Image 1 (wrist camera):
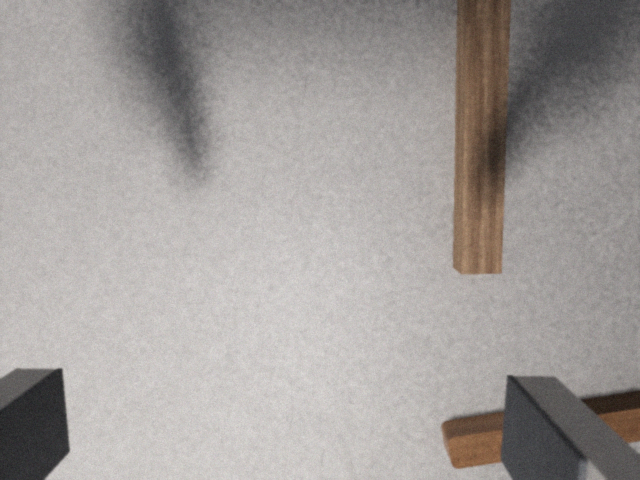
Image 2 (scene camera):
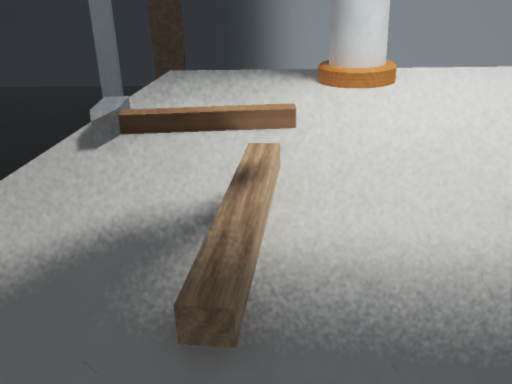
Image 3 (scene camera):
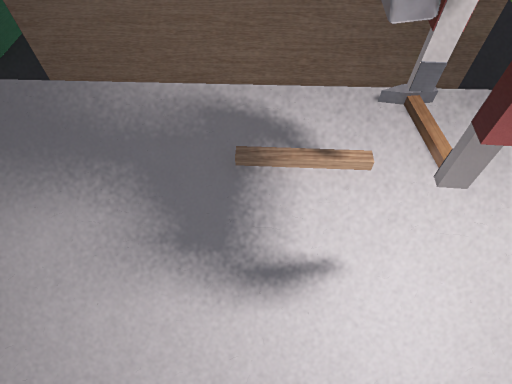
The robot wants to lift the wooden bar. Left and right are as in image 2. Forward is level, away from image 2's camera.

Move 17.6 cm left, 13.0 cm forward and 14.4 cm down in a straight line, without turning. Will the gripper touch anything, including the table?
Yes
